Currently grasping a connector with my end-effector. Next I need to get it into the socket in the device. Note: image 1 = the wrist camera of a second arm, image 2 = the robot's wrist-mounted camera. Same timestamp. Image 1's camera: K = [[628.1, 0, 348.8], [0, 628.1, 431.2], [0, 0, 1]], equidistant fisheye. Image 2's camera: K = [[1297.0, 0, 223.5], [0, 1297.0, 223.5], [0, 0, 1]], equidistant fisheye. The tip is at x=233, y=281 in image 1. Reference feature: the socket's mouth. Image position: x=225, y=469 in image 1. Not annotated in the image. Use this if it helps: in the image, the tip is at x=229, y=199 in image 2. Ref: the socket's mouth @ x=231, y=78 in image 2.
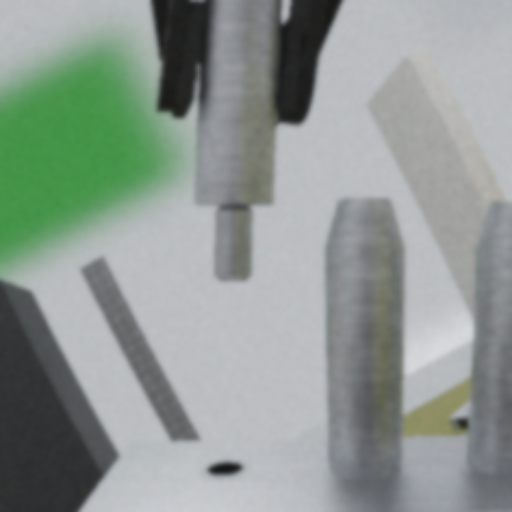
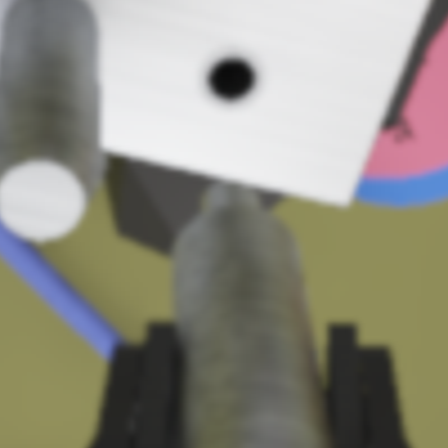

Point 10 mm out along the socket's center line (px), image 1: x=219, y=407
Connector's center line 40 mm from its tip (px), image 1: x=242, y=11
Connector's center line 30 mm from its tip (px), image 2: x=249, y=390
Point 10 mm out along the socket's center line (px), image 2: x=241, y=114
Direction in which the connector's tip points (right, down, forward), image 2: [-0.04, -0.50, 0.86]
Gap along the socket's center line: 28.4 mm
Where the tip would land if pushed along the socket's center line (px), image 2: x=204, y=83
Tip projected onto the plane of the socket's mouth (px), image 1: x=244, y=465
